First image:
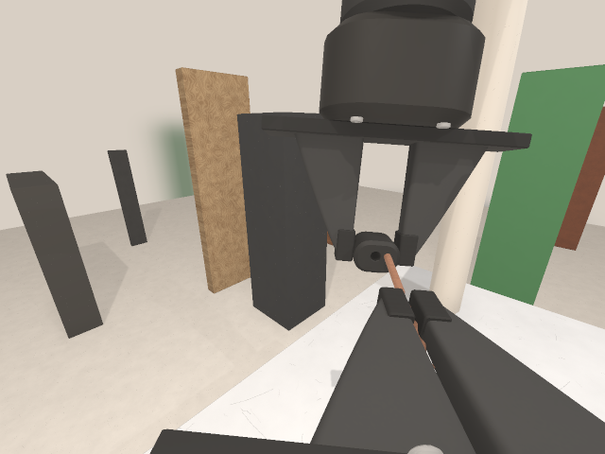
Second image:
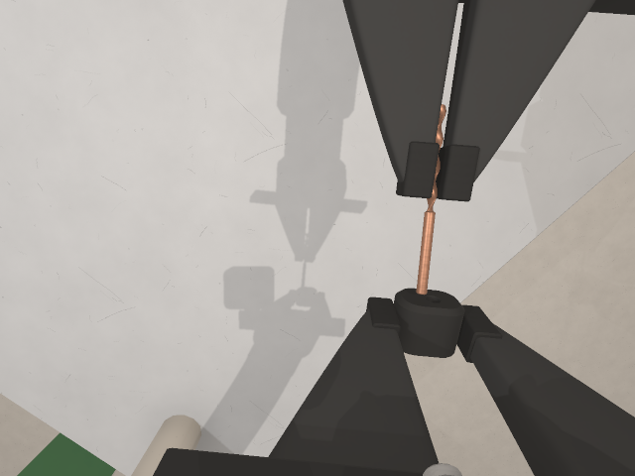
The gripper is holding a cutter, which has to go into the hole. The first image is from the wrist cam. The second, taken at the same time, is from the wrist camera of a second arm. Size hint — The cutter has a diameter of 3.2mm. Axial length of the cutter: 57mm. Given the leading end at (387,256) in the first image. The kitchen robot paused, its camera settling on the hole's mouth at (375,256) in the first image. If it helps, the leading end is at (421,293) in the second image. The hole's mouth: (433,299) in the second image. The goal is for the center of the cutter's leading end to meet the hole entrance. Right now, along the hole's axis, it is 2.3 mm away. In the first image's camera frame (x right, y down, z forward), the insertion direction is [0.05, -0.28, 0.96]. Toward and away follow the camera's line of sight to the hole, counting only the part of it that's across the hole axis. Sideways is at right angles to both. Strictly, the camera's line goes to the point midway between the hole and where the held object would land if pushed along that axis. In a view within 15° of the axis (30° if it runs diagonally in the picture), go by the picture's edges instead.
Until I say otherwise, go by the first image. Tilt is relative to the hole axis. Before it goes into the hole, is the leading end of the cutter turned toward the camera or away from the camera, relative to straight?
toward
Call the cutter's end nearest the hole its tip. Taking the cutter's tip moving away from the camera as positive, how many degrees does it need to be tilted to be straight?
10°
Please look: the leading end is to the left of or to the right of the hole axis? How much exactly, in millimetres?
5 mm right
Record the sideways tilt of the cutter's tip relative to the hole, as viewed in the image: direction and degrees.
Right, 6°
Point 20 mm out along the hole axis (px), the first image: (385,275)
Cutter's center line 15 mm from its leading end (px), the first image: (394,276)
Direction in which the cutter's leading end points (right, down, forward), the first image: [0.05, -0.47, 0.88]
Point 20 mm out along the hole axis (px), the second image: (445,239)
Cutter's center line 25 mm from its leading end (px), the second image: (429,213)
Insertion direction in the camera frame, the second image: [-0.07, 0.95, 0.30]
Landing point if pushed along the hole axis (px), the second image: (420,300)
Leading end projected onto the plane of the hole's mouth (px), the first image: (386,254)
